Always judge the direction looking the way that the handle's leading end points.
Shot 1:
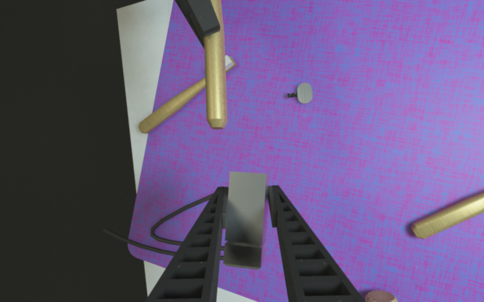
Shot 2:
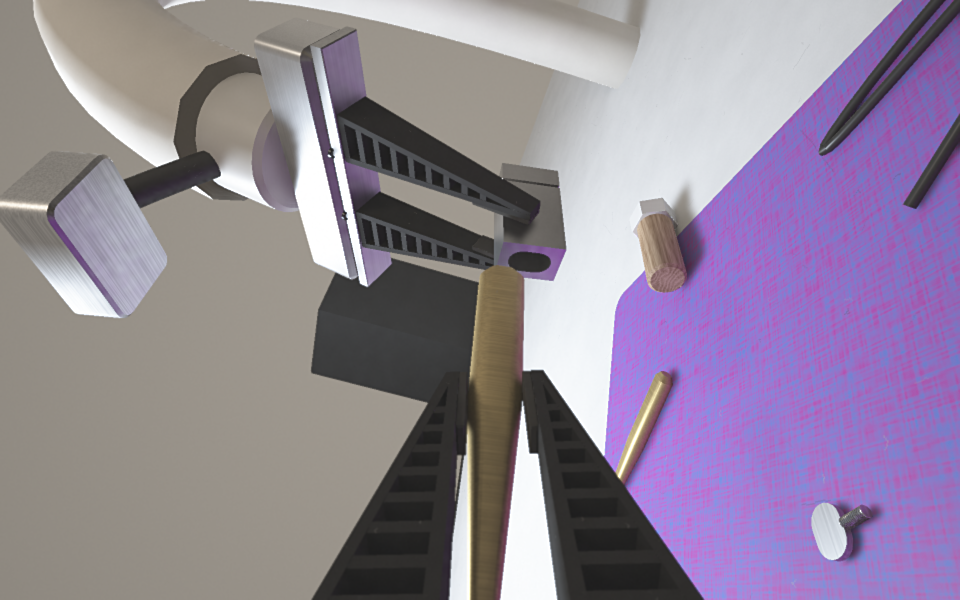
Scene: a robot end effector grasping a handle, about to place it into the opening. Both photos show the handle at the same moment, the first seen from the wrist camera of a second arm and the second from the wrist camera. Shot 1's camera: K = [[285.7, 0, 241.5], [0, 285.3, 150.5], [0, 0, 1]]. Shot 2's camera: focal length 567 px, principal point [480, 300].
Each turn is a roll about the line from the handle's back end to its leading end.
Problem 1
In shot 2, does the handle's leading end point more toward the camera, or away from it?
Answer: away

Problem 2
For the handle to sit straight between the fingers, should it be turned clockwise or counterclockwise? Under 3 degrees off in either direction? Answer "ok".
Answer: counterclockwise
